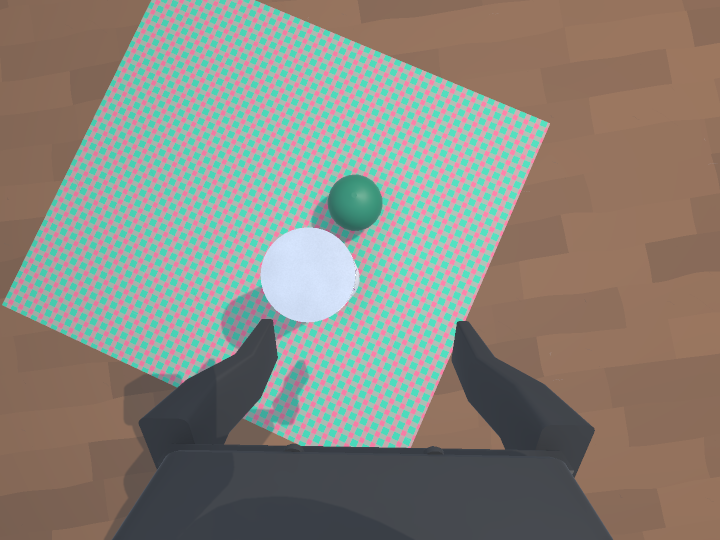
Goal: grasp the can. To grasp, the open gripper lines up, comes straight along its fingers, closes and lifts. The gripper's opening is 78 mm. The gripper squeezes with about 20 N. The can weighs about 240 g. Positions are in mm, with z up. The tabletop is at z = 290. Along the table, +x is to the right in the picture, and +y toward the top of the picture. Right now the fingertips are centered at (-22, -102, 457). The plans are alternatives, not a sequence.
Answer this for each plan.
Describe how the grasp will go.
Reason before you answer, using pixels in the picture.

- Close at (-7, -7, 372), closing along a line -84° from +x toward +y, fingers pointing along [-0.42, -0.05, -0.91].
Open fingertips: (378, 138) and (390, 241)
Their height above the table: 82 mm
Way in: clear.
Between the pads: nothing. They close 30 mm to the side of it.
Answer: The fingers miss it, and close on air.

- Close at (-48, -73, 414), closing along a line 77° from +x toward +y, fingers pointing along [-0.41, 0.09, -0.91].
Open fingertips: (306, 342) and (335, 214)
Their height above the table: 124 mm
Way in: clear.
The fingers overlap it by 16 mm from their tips.
Width at the pads: 52 mm
Once gripped, the pads press on it head-on.
Weight: about 240 g
Center of mass: (324, 276)
The pads can hold that.
Answer: It's held firmly, and lifts cleanly.

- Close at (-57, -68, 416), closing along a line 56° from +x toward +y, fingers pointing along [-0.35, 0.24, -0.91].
Open fingertips: (266, 325) and (341, 214)
Their height above the table: 126 mm
Way in: clear.
The fingers overlap it by 14 mm from their tips.
Width at the pads: 52 mm
Once gripped, the pads press on it head-on.
Weight: about 240 g
Center of mass: (324, 276)
The pads can hold that.
Answer: It's held firmly, and lifts cleanly.

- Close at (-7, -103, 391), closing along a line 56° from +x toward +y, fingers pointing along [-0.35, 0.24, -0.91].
Open fingertips: (353, 372) and (419, 274)
Their height above the table: 101 mm
Way in: clear.
Between the pads: nothing. They close 22 mm to the side of it.
Answer: The fingers miss it, and close on air.

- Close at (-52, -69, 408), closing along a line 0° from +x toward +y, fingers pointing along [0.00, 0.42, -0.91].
Open fingertips: (252, 271) and (379, 272)
Their height above the table: 118 mm
Way in: clear.
The fingers overlap it by 23 mm from their tips.
Width at the pads: 52 mm
Once gripped, the pads press on it head-on.
Weight: about 240 g
Center of mass: (324, 276)
The pads can hold that.
Answer: It's held firmly, and lifts cleanly.
